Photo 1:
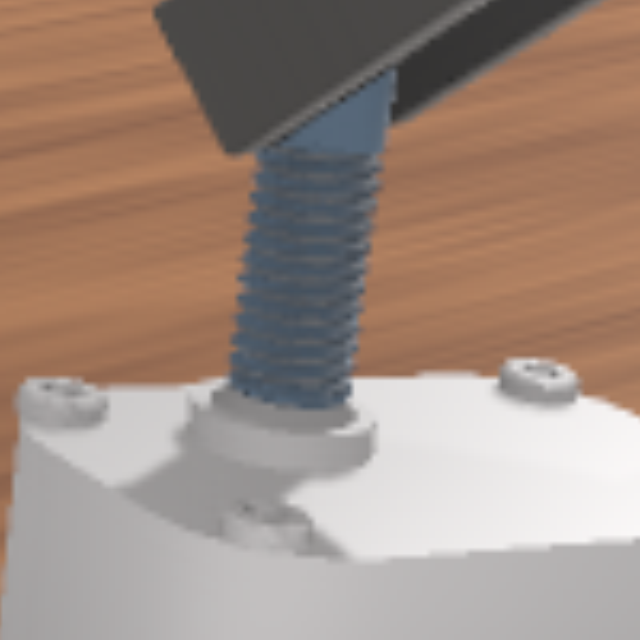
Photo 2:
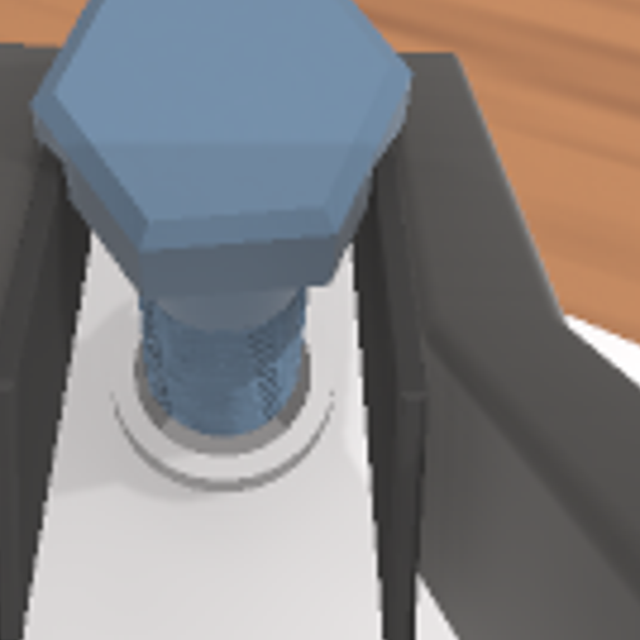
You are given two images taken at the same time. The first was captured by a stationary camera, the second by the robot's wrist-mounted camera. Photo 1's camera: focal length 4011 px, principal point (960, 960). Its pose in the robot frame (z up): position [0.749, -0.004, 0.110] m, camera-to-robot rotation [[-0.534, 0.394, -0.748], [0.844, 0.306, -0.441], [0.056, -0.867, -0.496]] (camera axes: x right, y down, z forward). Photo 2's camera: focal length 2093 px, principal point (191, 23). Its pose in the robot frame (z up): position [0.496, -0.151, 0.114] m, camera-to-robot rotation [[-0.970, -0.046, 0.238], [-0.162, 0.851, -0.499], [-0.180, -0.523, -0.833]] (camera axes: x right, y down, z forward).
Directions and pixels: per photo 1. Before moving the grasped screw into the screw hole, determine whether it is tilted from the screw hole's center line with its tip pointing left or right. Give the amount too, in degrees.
0°
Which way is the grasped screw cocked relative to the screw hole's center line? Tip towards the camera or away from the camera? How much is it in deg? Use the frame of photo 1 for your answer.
0°
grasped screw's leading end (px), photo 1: (288, 390)
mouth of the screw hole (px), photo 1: (284, 406)
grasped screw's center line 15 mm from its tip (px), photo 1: (313, 202)
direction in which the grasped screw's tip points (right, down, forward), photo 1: [-0.19, 0.91, 0.38]
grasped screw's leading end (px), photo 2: (222, 365)
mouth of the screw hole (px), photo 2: (222, 369)
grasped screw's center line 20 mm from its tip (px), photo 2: (222, 250)
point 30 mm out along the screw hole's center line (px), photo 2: (221, 186)
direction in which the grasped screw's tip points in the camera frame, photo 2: [0.01, 0.46, 0.89]
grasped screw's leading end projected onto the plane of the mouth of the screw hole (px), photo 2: (222, 371)
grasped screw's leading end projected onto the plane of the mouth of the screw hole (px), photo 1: (285, 406)
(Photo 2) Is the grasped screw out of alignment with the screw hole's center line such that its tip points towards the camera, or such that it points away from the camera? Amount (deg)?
0°
